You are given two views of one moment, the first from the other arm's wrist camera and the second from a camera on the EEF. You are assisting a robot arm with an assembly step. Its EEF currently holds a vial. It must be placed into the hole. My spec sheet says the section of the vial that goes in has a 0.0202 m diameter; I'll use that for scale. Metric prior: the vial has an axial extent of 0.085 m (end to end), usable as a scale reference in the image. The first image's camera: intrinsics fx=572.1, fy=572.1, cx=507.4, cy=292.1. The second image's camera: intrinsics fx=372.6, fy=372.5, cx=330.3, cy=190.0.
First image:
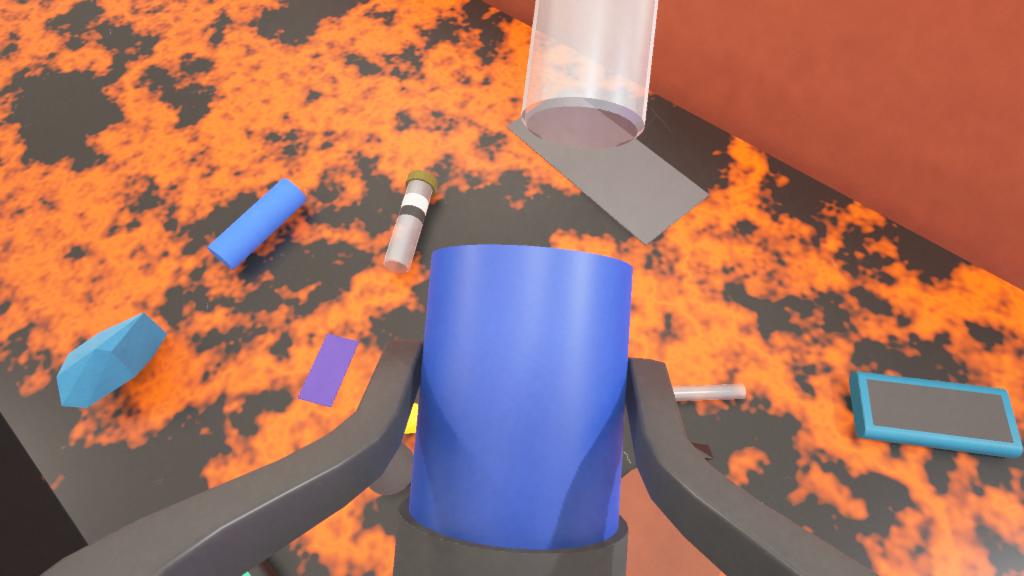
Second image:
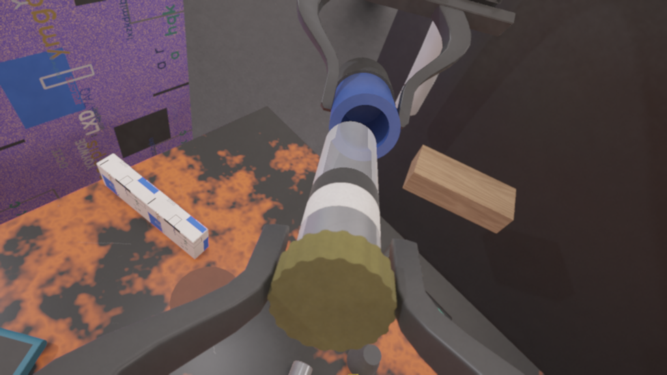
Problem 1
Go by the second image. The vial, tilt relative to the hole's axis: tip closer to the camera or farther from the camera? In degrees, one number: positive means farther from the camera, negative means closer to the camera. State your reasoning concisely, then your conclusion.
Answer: If it were straight, the vial would be seen about 23° from end-on
It's seen about 22° from end-on
Its back end leans 23 - 22 = 1° closer to the camera, so its tip points farther from the camera
=> 1
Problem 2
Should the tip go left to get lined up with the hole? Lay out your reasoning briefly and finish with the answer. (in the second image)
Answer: Tip at (350, 145), hole at (364, 128)
Gap along the axis ≈ 22.8 mm
Pushed straight in, it lands at (350, 125)
Its miss has a component of 13.8 px left
Scale that way ≈ 2.23 px/mm
Offset = 13.8 / 2.23 = 6.2 mm
=> No
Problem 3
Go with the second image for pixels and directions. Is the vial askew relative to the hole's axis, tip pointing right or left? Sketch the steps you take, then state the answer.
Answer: Tip at (350, 145)
50 mm back along its center line: (342, 212)
If it were straight, that would be at (350, 215)
The difference has a component of 7.5 px left
At about 3.59 px/mm, that's 7.5 / 3.59 = 2.1 mm
Its back end leans asin(2.1 / 50) = 2° that way, so its tip points right
=> Right
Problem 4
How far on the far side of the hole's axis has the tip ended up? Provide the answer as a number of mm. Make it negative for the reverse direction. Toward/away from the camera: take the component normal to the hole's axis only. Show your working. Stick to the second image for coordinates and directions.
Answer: The second image: tip at (350, 145), hole at (364, 128)
The first image: tip at (581, 129), hole at (531, 263)
Let g be the gap along the axis, d the offset away from the second image's camera, and s the offset to the right in the second image
s ≈ -6.2 mm
In the second image it looks 5.8 mm out along the axis: 0.35 g + 0.93 d + 0.05 s = 5.8
In the first image it looks 22.6 mm out along the axis: 0.99 g - 0.14 d + 0.04 s = 22.6
Solving: g = 22.8 mm, d = -2.0 mm
=> -2.0
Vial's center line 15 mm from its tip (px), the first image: (591, 42)
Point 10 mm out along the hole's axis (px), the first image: (536, 203)
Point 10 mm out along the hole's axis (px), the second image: (365, 137)
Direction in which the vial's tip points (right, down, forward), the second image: [0.09, -0.48, 0.87]
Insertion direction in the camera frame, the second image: [0.05, -0.50, 0.87]
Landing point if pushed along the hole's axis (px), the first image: (572, 266)
